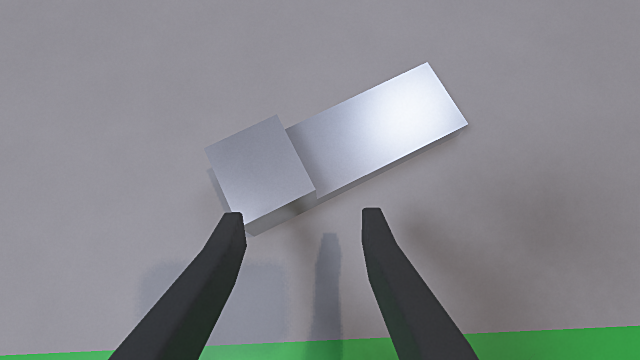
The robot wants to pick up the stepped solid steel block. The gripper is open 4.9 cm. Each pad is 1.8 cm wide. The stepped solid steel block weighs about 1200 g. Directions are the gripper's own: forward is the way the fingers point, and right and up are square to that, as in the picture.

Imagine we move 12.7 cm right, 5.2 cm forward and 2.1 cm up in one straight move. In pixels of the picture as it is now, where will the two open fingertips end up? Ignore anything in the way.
[501, 133] and [597, 129]

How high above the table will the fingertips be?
3.8 cm

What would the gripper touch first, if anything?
Nothing
